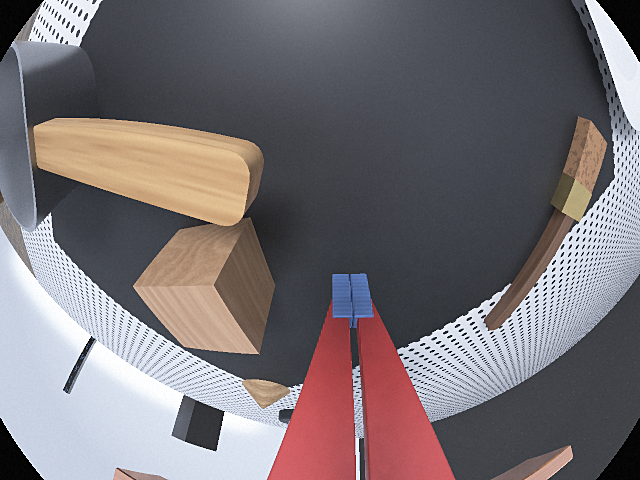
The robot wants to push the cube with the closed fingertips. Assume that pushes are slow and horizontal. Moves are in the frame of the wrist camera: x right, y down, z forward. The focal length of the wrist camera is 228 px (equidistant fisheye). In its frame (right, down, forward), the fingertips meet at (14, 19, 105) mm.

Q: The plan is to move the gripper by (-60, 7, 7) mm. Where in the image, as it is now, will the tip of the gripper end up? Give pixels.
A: (231, 289)

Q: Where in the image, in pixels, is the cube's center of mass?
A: (211, 287)

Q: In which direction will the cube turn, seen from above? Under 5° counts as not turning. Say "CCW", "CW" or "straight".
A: straight

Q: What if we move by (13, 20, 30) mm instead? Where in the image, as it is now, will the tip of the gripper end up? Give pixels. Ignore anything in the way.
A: (363, 302)

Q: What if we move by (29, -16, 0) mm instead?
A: (407, 245)
